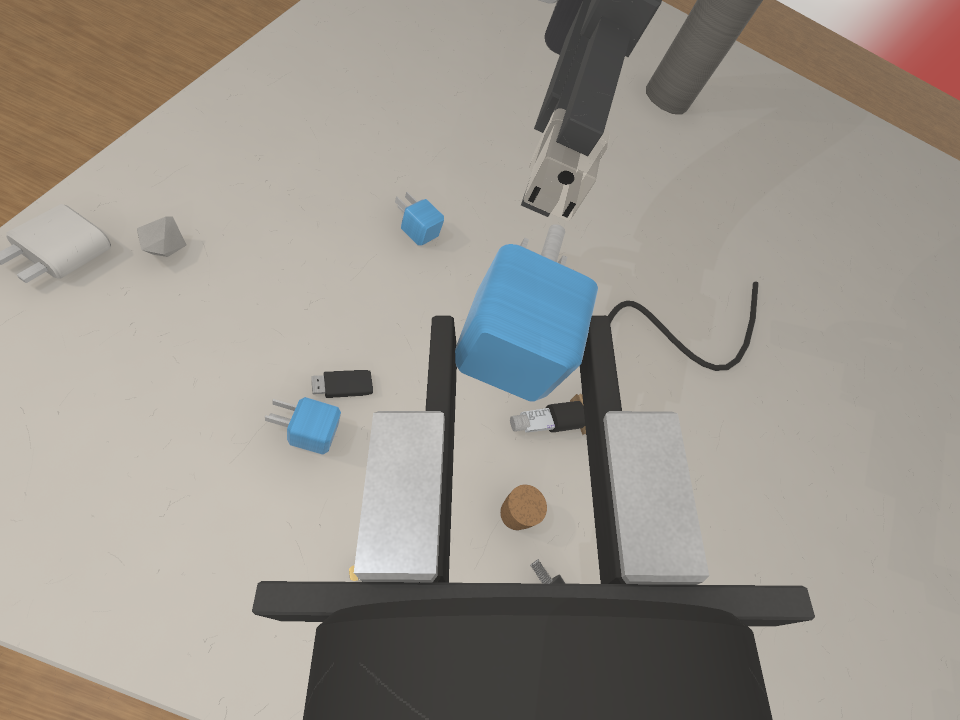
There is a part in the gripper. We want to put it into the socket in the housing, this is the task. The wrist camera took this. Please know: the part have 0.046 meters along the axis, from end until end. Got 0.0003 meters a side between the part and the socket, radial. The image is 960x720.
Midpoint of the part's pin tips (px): (549, 242)
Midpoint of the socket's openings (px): (558, 191)
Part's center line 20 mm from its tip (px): (533, 293)
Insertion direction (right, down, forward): [0.24, -0.82, 0.52]
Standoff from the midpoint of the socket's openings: 25.7 mm
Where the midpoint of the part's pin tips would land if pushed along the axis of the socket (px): (563, 186)
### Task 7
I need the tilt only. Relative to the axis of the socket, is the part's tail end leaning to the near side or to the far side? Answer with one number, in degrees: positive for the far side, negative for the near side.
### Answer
0.9
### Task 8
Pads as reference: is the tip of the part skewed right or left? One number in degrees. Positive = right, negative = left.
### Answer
15.6
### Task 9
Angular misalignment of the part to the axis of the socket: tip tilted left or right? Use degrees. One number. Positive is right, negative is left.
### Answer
2.1
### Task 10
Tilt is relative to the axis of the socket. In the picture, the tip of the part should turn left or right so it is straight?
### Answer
left
